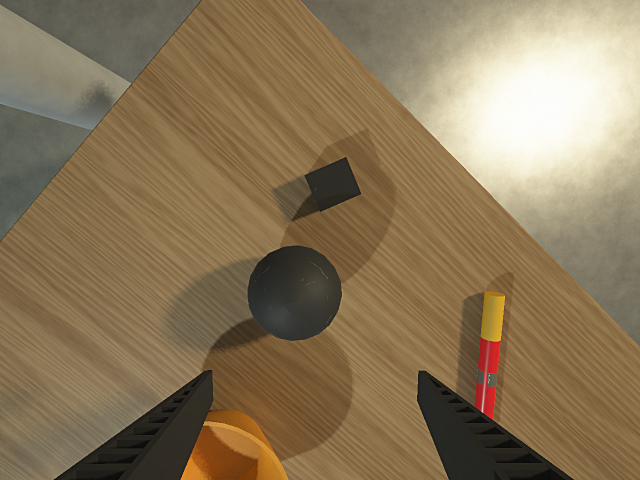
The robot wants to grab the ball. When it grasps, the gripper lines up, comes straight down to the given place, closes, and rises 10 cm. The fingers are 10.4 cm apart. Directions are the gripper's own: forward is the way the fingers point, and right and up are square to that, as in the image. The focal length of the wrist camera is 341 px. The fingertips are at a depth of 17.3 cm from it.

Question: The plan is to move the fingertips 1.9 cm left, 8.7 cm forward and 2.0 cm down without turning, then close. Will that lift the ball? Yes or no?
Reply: No

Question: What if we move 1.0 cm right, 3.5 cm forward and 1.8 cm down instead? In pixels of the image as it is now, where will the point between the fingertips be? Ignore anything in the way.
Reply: (331, 381)

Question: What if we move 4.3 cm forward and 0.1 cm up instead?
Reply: (315, 346)
